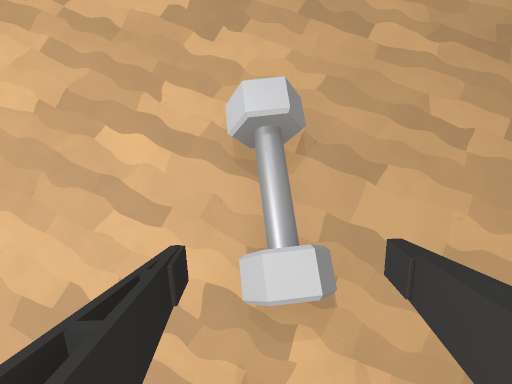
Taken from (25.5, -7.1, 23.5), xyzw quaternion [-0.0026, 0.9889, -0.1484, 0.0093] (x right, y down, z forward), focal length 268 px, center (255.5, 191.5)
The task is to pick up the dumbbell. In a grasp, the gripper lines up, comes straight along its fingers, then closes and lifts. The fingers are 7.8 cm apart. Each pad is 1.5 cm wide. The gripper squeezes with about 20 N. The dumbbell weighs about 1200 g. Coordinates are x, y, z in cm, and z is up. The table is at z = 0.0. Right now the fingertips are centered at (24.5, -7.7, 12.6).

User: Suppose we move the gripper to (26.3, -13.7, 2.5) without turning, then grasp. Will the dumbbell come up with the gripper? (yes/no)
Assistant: yes

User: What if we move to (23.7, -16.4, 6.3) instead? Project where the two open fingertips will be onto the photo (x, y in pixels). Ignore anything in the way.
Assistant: (232, 139) and (342, 136)

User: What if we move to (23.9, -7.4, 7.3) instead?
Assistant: (222, 271) and (356, 267)

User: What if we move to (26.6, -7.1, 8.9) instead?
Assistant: (165, 276) and (315, 271)
